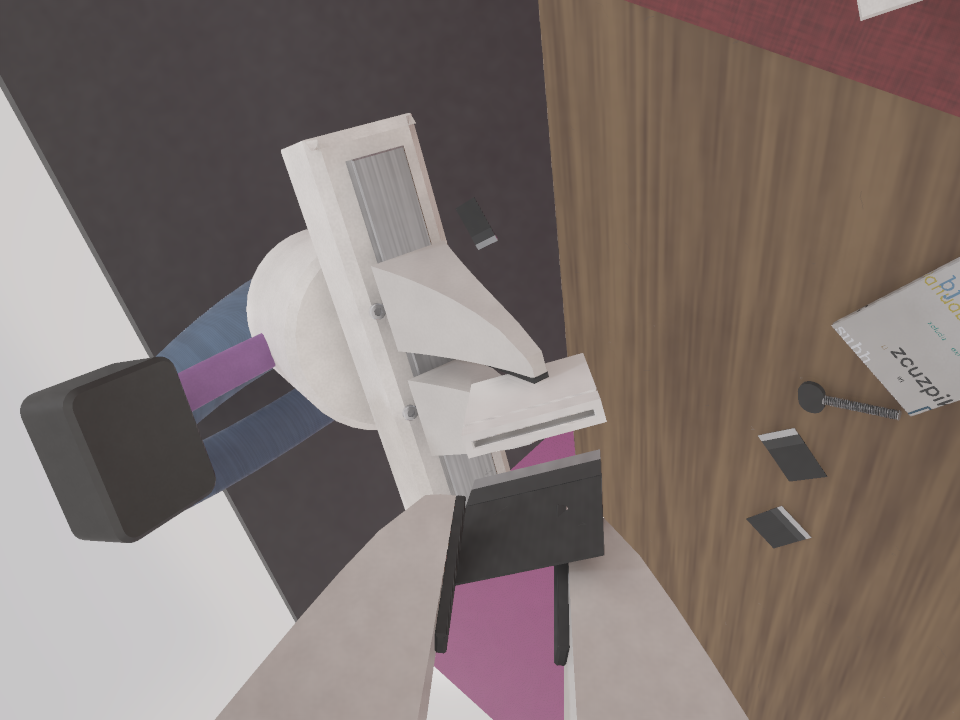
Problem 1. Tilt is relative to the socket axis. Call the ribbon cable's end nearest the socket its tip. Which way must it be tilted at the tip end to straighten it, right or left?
left

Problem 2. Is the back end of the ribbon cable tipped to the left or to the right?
left

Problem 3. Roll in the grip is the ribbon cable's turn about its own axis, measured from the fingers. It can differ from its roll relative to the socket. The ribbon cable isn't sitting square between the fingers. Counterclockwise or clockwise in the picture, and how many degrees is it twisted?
Counterclockwise, 23°

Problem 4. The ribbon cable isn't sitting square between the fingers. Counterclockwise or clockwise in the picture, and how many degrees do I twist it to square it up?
Clockwise, 23°

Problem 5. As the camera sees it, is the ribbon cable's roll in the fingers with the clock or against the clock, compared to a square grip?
against the clock

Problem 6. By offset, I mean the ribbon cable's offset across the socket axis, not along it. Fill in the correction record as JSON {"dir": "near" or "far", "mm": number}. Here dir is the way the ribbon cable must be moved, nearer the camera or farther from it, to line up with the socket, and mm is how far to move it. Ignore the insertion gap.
{"dir": "near", "mm": 3.1}

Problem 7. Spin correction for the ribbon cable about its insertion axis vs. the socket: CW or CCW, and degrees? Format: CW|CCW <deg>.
CW 2

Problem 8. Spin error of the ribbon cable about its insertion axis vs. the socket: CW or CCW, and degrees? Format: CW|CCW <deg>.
CCW 2
